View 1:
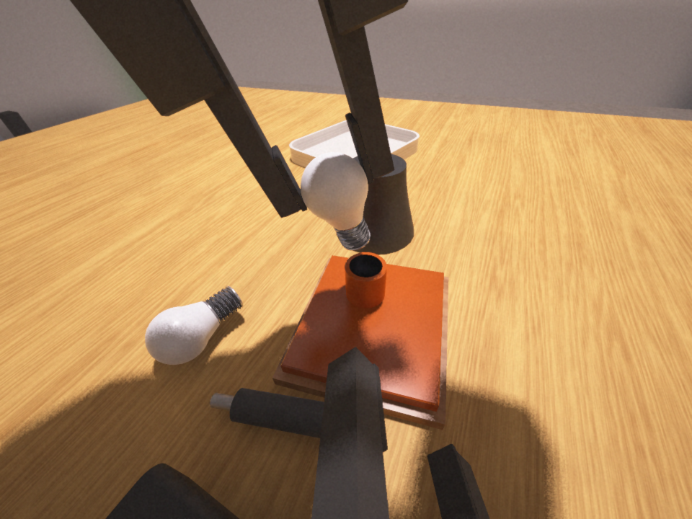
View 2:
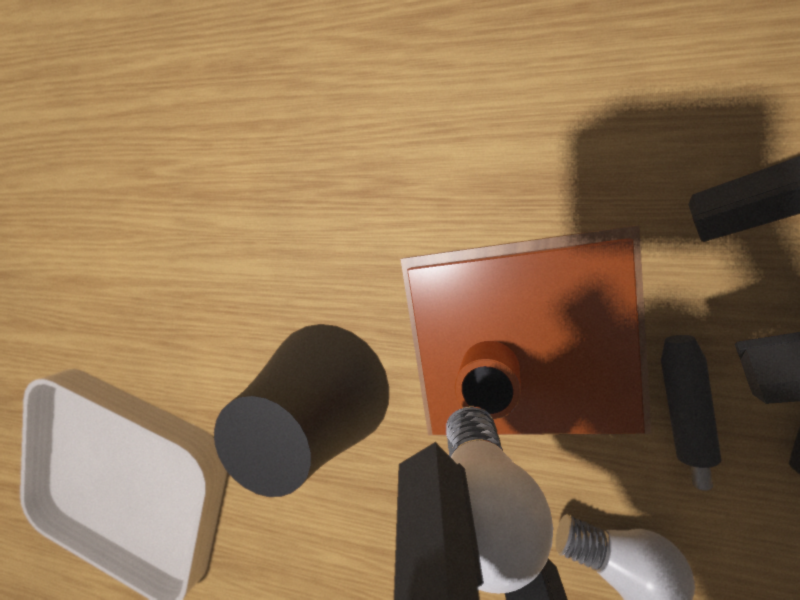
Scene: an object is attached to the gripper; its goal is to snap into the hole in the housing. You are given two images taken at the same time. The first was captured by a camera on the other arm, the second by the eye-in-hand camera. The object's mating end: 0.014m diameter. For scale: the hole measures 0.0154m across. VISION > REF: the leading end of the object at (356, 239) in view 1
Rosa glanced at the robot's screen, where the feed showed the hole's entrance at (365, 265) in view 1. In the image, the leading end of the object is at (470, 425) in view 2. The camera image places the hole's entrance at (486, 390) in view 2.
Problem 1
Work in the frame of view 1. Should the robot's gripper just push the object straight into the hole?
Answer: No. Swing the object's rear end 15 degrees to the right and 9 degrees further from the camera, pivoting on its leading end. Move the object 4 mm to the right and 6 mm nearer to the camera. Then guide it straight in.
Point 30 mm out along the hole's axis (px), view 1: (366, 210)
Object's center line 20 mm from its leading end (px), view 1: (342, 207)
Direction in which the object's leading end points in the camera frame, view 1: [0.30, 0.61, 0.74]
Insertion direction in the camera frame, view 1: [0.04, 0.74, 0.67]
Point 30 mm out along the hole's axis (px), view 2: (479, 443)
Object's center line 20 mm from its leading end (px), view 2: (481, 482)
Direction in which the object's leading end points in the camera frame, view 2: [0.02, -0.38, 0.92]
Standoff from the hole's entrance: 11 mm
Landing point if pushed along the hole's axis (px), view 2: (473, 408)
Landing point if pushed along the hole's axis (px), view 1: (356, 256)
